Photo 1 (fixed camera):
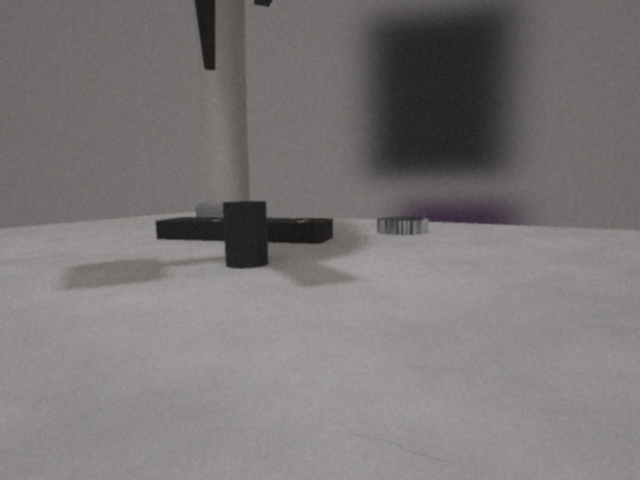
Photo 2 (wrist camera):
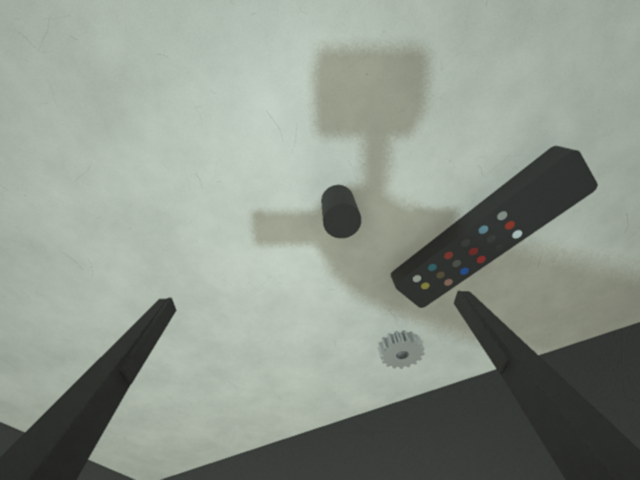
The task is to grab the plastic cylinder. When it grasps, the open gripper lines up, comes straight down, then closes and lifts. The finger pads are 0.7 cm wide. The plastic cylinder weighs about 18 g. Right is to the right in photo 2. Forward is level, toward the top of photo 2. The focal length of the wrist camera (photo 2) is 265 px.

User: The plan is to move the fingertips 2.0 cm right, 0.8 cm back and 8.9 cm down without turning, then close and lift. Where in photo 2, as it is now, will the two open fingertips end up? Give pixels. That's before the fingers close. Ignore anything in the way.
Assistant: [266, 218] and [419, 215]

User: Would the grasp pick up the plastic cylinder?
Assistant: Yes.

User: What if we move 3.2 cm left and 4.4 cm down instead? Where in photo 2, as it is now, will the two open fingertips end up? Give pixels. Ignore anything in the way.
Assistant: [150, 244] and [354, 240]

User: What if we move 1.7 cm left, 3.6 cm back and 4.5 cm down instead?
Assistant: [197, 296] and [375, 291]

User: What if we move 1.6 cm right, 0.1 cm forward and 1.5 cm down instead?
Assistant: [229, 275] and [476, 269]

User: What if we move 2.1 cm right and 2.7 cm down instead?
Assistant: [247, 260] and [471, 255]
